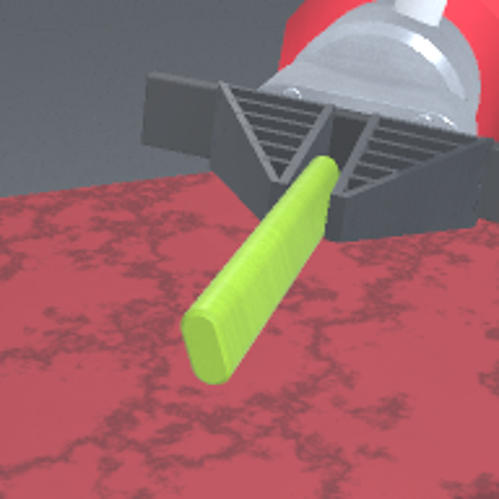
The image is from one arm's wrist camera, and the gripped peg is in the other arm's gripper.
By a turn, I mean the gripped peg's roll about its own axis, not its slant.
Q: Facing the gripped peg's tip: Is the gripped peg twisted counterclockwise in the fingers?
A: Yes
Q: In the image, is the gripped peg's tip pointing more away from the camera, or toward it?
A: Toward
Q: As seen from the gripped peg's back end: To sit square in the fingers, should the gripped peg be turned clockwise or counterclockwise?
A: Counterclockwise
